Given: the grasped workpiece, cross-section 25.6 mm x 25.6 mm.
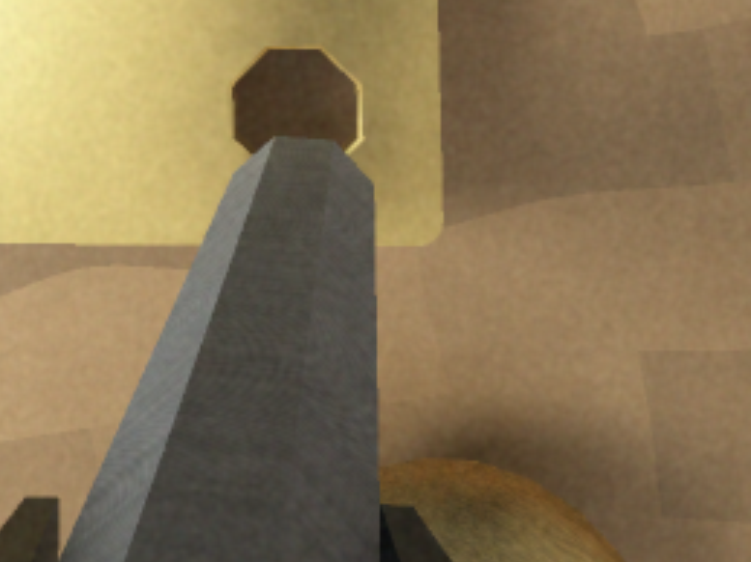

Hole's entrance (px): (294, 112)
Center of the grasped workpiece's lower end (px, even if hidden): (302, 205)
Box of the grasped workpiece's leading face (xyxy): [235, 138, 370, 272]
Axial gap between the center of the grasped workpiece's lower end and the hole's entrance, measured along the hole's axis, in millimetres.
Hard to tell when looking along the axis: about 15 to 34 mm. A look from the side would settle it.
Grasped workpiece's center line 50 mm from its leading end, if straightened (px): (297, 342)
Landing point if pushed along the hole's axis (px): (303, 171)
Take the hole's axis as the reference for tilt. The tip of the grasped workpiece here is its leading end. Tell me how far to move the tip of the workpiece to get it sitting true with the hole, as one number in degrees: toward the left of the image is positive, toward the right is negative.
4°
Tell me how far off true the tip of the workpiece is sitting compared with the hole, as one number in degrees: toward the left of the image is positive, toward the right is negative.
-4°
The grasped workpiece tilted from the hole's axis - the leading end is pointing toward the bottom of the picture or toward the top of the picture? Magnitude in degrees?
Up, 3°
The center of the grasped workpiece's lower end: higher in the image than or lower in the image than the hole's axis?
Lower
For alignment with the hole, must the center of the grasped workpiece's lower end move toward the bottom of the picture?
No
